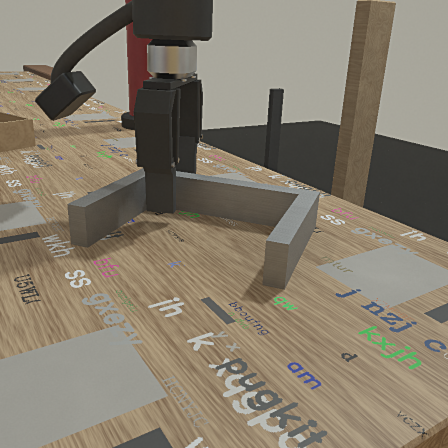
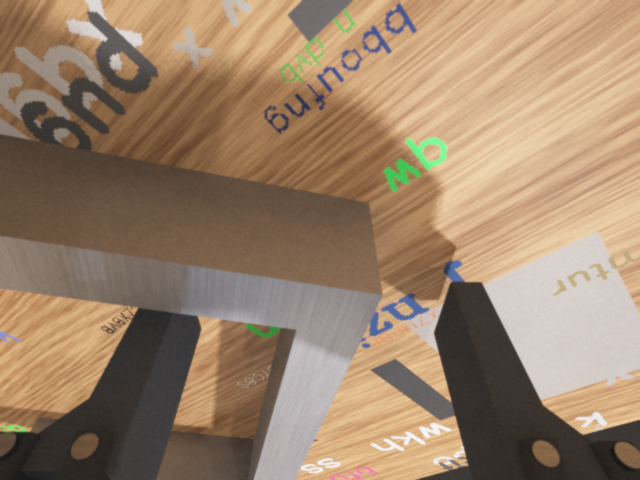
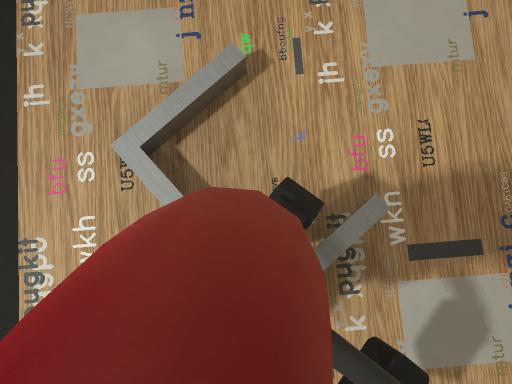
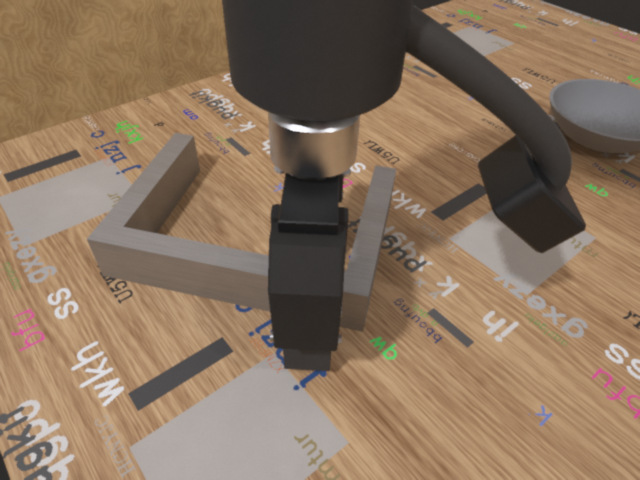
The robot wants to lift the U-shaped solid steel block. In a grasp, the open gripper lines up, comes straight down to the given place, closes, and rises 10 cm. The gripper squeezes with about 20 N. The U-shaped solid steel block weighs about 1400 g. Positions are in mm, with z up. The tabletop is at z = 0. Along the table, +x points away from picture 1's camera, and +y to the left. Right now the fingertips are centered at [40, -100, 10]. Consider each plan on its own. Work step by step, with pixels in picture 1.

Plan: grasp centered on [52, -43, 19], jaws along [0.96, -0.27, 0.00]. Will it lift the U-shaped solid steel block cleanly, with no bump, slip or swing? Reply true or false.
Open fingertips: [94, 192] and [131, 171]
Their height above the table: 19 mm
Way in: clear.
Between the pads: nothing. They close 10 mm to the side of it.
Answer: false

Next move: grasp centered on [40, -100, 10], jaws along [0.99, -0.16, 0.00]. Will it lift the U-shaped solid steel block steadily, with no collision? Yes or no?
Open fingertips: [162, 208] and [182, 184]
Their height above the table: 10 mm
Way in: clear.
The fingers overlap it by 22 mm from their tips.
Width at the pads: 19 mm
Once gripped, the pads press on it about 10° from head-on.
Weight: about 1400 g
Center of mass: [210, 209], 61 mm horizontally from the middle of where it's gripped
That's more twist than the pads can resist.
Answer: No
